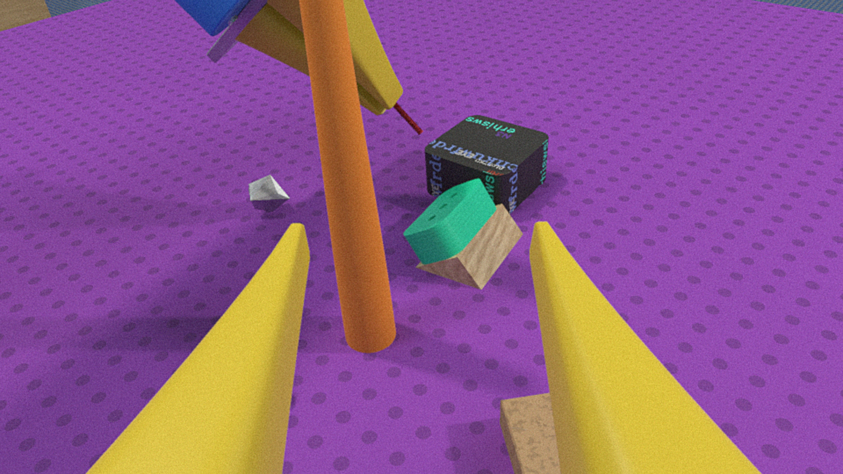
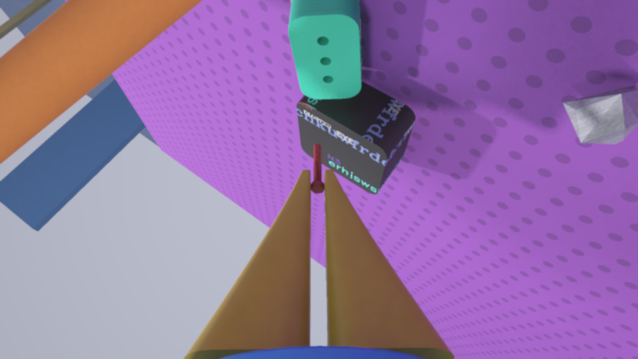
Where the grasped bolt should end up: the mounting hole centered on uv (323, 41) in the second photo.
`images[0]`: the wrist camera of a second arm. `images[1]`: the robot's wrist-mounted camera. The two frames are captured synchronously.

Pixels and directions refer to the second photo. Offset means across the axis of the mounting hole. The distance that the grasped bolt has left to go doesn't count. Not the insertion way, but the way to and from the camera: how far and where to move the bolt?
21 mm closer to the camera

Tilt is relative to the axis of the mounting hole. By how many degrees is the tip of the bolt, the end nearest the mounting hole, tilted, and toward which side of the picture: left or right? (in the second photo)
3° to the left

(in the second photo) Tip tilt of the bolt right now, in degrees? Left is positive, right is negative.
+3°

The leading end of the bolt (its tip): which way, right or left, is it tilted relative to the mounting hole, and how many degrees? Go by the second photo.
Left, 3°

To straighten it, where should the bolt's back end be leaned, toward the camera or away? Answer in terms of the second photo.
It should be leaned away from the camera.

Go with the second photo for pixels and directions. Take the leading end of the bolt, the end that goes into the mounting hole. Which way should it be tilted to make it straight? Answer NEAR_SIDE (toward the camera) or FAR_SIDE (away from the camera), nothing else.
NEAR_SIDE

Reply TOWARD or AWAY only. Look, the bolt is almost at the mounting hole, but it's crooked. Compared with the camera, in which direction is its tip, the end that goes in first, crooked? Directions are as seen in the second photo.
AWAY
